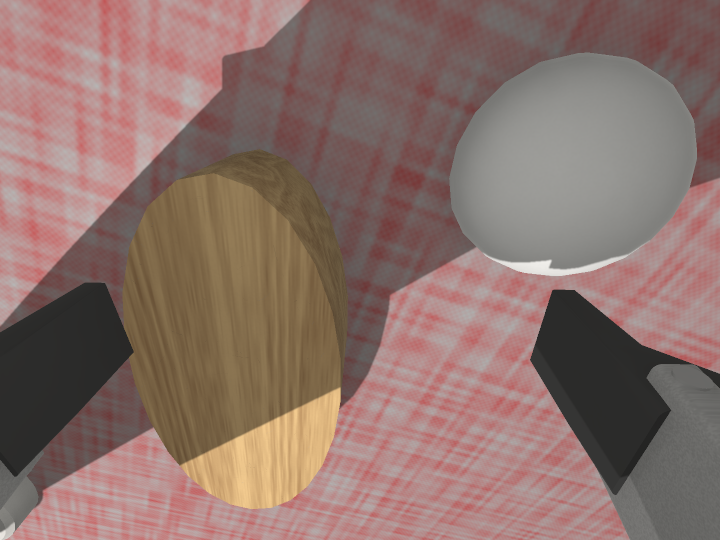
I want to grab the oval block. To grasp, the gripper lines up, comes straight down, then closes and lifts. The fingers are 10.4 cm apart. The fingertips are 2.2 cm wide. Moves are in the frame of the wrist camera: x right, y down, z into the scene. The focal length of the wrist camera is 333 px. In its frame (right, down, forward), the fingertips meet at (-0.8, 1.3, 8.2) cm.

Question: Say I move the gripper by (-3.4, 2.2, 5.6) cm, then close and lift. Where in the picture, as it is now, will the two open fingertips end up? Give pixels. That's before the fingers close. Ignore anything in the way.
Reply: (135, 352) and (384, 357)

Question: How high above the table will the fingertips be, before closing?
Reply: 1.9 cm

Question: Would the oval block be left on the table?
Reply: No

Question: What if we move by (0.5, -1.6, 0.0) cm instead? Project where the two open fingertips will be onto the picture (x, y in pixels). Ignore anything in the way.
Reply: (139, 255) and (560, 260)
